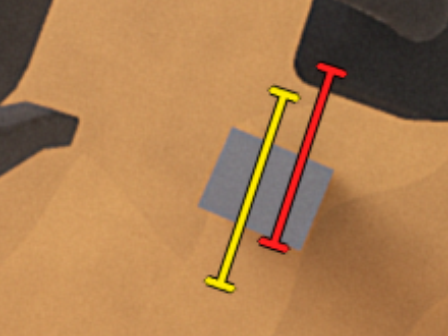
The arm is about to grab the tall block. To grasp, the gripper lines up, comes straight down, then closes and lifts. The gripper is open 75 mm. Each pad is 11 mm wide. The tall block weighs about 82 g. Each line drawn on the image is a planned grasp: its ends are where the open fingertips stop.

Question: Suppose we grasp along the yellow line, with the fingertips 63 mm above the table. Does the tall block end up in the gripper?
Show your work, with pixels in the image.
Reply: Open fingertips: (220, 284) and (284, 94)
Way in: clear.
The fingers overlap it by 4 mm from their tips.
Width at the pads: 32 mm
Once gripped, the pads press on it head-on.
Weight: about 82 g
Center of mass: (270, 187), 5 mm horizontally from the middle of where it's gripped
The pads can hold that.
Answer: Yes
